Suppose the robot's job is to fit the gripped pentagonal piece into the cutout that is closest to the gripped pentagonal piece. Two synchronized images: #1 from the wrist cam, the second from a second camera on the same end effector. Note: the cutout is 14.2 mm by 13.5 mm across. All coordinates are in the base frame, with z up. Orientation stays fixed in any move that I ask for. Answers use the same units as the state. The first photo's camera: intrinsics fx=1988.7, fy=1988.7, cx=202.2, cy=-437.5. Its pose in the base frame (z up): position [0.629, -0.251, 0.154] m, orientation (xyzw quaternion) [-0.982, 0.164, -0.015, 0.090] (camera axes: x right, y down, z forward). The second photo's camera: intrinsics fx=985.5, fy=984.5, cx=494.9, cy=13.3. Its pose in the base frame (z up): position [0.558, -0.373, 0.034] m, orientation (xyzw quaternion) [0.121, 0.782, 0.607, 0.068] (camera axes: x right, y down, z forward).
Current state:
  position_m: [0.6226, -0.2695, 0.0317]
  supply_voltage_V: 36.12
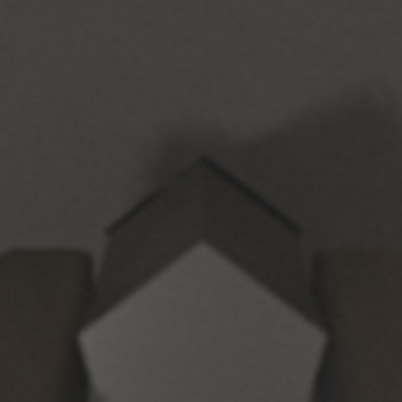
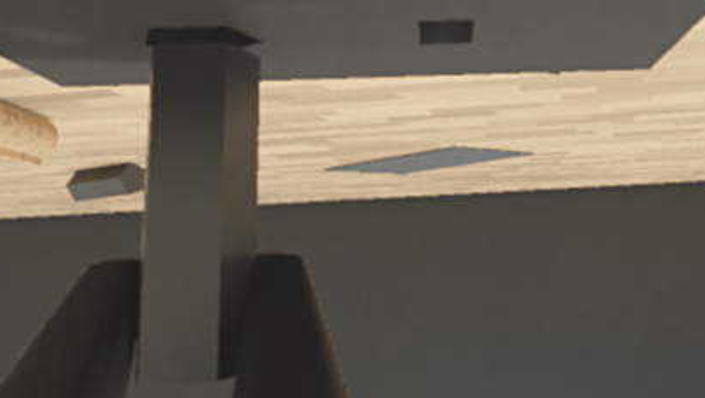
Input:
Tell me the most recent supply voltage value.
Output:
36.12 V
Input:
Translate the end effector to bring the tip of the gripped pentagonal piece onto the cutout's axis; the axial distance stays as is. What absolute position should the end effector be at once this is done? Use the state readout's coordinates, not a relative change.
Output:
[0.6227, -0.2697, 0.0317]
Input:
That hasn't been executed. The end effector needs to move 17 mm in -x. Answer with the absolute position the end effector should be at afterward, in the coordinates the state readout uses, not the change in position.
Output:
[0.6056, -0.2695, 0.0317]
